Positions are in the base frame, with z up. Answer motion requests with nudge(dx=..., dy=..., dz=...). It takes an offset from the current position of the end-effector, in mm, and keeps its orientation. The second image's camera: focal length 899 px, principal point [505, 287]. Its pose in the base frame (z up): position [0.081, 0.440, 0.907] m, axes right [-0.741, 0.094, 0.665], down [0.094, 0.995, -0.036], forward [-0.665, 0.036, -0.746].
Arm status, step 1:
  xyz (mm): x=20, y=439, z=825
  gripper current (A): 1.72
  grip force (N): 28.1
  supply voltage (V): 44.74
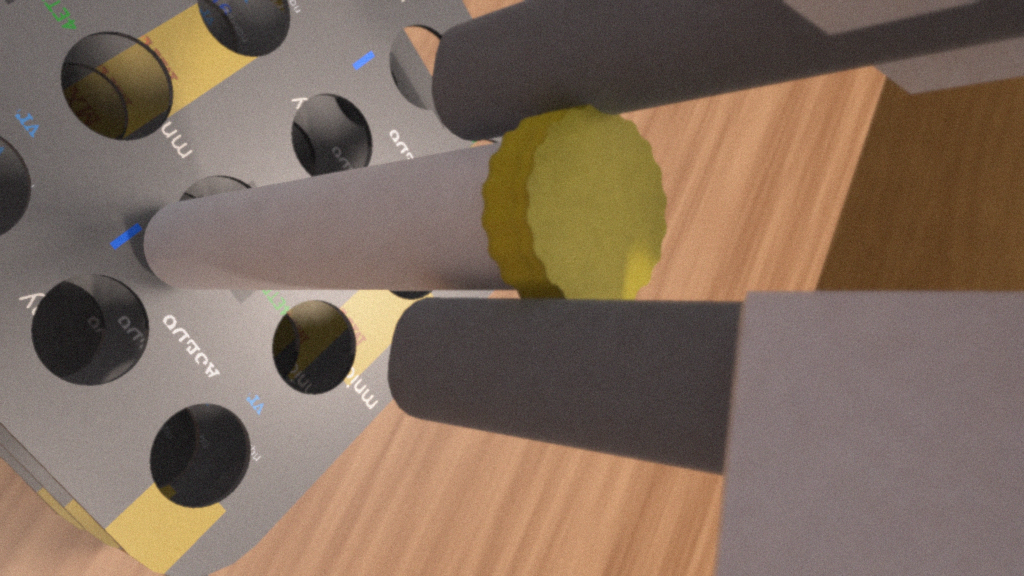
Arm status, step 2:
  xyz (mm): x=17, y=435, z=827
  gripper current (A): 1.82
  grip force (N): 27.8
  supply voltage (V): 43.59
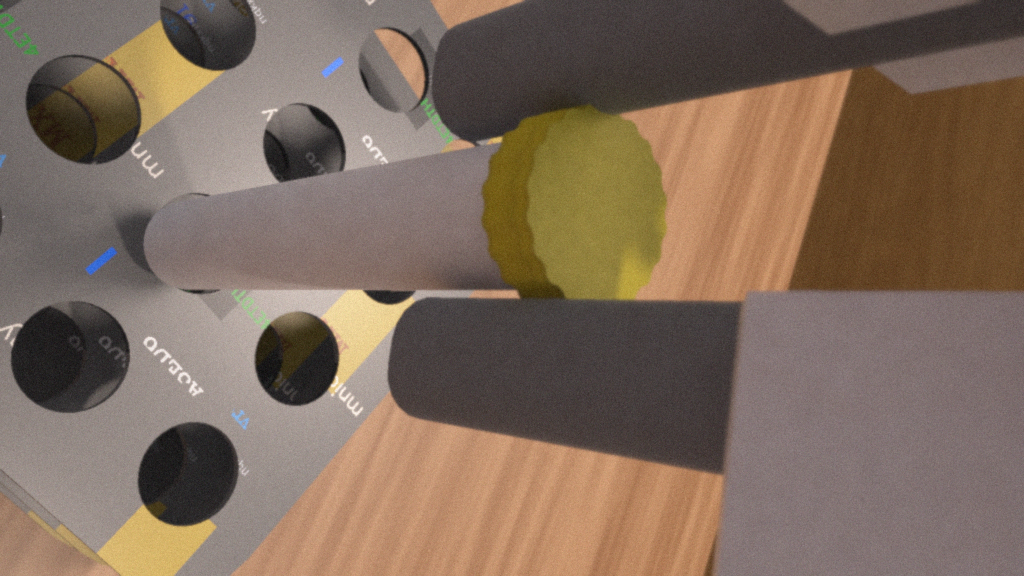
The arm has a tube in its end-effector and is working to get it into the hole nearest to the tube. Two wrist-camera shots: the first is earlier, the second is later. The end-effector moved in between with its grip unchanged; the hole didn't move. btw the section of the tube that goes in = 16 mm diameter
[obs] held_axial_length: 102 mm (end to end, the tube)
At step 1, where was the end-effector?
x=20, y=439, z=825
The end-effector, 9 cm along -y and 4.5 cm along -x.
nudge(dx=-45, dy=-90, dz=0)
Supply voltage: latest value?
43.59 V
